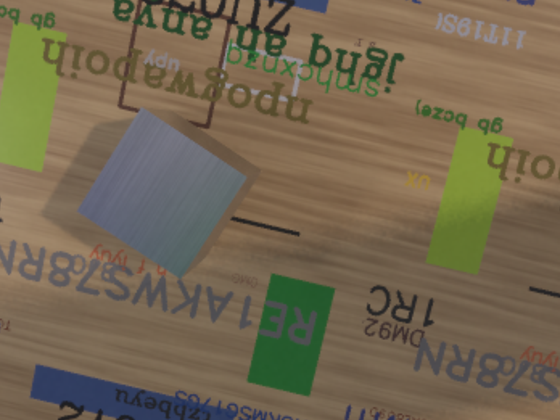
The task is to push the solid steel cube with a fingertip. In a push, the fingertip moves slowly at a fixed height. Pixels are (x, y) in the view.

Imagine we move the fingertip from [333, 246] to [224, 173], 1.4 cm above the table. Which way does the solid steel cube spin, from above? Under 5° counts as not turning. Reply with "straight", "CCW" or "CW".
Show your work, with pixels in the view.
In the view, it goes mostly left.
The center of mass is at [176, 189]. Projected to the push's height, it's at [181, 187].
The push's line passes above the center of mass.
Pushing left, above the center of mass, turns it counterclockwise.
Answer: CCW
